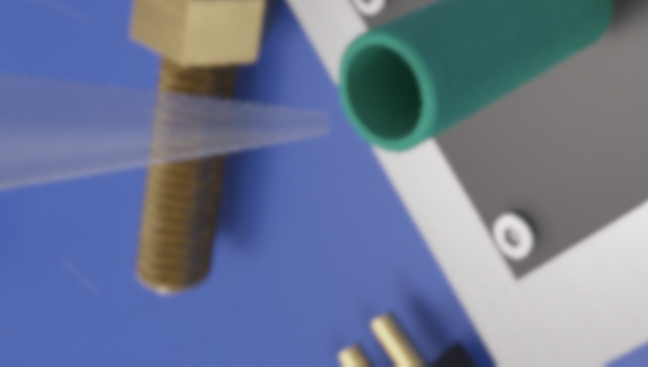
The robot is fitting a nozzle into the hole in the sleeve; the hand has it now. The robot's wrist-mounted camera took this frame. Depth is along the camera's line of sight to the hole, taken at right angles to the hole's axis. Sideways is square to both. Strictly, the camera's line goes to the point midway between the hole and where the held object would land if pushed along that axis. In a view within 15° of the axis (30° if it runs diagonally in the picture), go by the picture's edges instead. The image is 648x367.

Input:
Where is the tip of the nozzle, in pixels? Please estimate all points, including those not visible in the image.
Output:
x=325, y=123
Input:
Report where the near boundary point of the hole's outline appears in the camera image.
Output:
x=416, y=75
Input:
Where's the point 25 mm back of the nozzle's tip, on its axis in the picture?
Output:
x=83, y=129
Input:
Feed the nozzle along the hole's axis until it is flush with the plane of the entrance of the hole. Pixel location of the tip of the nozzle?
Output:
x=383, y=94
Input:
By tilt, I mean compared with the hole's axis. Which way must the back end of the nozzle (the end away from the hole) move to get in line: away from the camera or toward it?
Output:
Toward it
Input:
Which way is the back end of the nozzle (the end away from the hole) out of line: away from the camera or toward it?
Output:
Away from the camera
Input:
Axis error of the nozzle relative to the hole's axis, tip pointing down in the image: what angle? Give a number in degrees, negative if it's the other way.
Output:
21
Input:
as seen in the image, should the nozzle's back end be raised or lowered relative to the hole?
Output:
it should be lowered.
